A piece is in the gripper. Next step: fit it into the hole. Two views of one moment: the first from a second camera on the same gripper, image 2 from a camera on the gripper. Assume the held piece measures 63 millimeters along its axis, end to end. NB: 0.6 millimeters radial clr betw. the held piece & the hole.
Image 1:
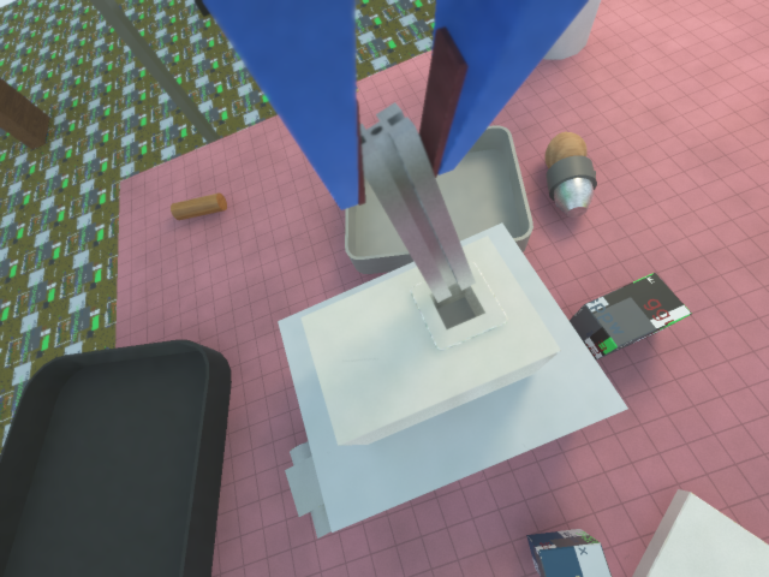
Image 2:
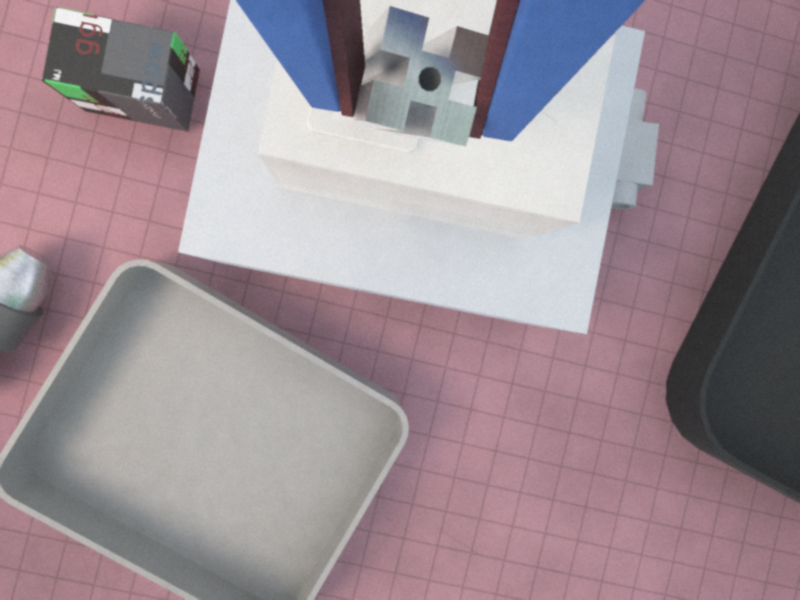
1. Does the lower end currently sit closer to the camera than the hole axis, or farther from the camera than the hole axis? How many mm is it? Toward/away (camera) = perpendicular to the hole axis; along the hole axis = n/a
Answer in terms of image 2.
Closer, 6.3 mm

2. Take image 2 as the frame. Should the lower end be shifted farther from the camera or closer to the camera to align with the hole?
Farther

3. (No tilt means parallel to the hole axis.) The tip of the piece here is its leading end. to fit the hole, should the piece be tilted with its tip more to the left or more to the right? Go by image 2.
right

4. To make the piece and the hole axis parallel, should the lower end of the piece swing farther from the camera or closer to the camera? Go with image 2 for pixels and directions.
Closer

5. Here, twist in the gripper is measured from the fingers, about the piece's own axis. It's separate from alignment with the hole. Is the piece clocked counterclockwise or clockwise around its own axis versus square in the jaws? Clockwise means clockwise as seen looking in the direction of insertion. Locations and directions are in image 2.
Clockwise

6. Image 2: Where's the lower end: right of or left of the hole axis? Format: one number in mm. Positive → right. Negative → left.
-0.2
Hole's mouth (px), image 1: [456, 303]
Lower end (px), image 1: [448, 278]
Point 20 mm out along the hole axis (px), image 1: [456, 282]
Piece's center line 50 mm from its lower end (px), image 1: [397, 173]
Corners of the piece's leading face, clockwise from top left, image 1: [423, 274], [458, 255], [475, 283], [438, 302]
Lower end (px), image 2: [369, 95]
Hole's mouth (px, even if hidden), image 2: [371, 86]
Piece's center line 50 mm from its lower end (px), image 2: [410, 84]
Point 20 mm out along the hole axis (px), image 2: [375, 54]
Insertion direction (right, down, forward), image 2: [-0.08, 0.00, 1.00]
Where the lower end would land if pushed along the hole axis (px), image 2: [367, 110]
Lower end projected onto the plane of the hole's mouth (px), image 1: [449, 290]

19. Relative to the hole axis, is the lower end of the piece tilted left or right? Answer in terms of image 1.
Right

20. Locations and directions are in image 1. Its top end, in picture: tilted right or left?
left

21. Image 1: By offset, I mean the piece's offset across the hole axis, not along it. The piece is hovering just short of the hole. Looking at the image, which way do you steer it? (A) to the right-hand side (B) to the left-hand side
A

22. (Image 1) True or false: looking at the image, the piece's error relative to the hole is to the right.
False

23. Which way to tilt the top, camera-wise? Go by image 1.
Toward the camera.

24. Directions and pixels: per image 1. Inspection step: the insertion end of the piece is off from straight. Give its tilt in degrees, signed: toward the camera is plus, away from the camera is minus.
11°
